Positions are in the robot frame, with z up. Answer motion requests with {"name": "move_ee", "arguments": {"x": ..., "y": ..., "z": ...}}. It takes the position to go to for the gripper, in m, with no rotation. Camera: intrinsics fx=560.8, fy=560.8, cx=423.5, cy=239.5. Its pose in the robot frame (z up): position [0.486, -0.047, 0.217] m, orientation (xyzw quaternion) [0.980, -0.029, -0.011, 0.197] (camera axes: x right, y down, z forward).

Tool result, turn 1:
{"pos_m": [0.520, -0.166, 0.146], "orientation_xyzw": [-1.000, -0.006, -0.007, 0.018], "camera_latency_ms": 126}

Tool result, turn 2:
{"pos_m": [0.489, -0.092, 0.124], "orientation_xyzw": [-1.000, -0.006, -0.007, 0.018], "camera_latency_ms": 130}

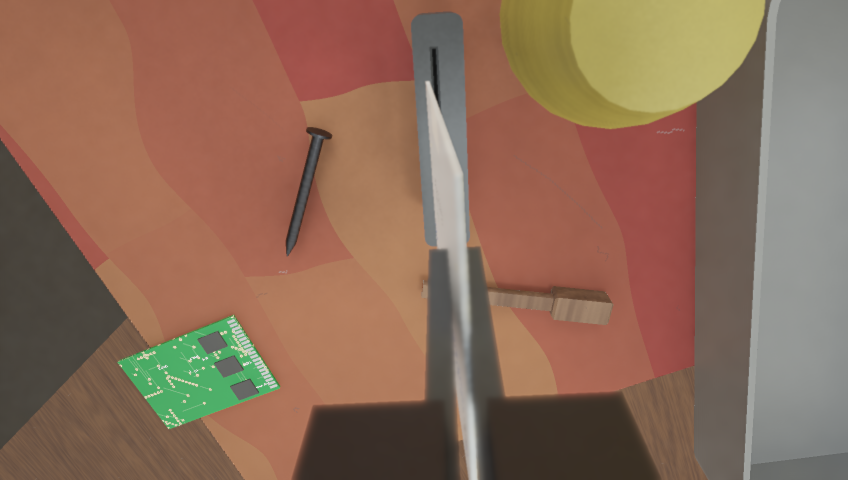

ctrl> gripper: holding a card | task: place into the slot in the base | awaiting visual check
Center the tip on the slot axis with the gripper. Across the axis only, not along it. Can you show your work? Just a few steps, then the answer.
Now at [0.489, -0.092, 0.124]
Move by [0.002, 0.006, 0.000]
x: 0.489 + 0.002 = 0.491
y: -0.092 + 0.006 = -0.086
z: 0.124 + 0.000 = 0.124
=> {"name": "move_ee", "arguments": {"x": 0.491, "y": -0.086, "z": 0.124}}
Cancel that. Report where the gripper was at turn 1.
[0.520, -0.166, 0.146]
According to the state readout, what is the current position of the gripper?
[0.489, -0.092, 0.124]
